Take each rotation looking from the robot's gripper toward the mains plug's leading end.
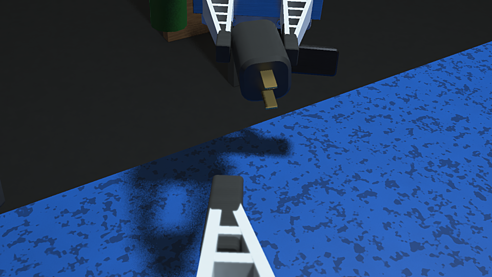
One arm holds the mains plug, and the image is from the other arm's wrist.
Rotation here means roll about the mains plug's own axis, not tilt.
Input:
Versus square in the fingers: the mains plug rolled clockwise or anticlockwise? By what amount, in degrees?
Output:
clockwise, 5.8 degrees
